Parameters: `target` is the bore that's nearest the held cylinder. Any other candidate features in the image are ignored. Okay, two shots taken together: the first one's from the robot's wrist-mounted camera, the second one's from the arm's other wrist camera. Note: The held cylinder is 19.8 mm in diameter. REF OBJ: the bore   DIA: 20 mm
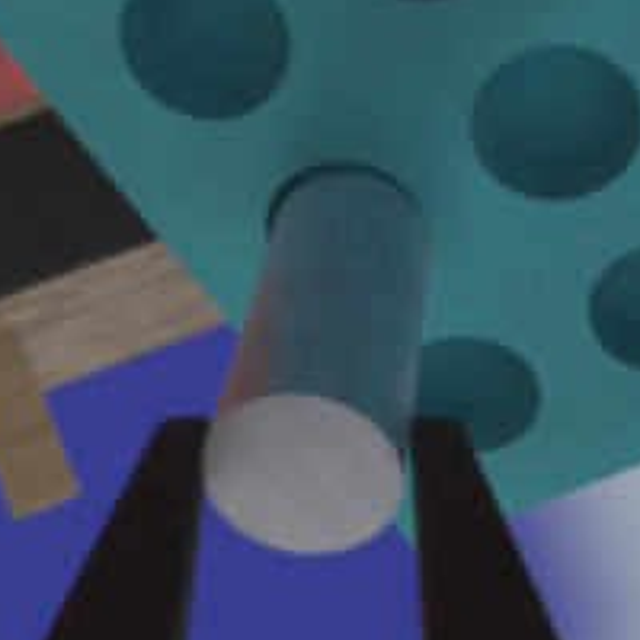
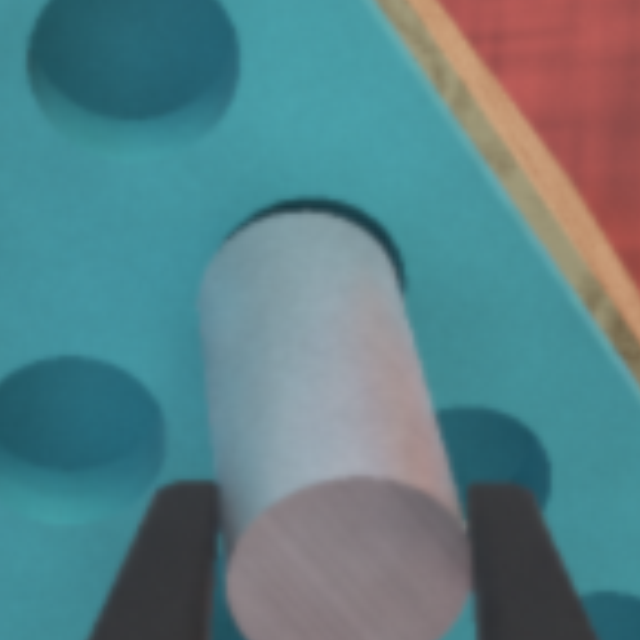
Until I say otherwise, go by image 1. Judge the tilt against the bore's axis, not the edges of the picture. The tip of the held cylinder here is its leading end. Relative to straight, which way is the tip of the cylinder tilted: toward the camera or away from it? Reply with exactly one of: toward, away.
away
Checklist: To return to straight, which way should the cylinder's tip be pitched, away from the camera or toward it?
The tip should be pitched 3° toward the camera.
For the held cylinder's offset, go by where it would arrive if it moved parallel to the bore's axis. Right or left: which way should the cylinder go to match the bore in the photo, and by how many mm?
Left, 1.1 mm
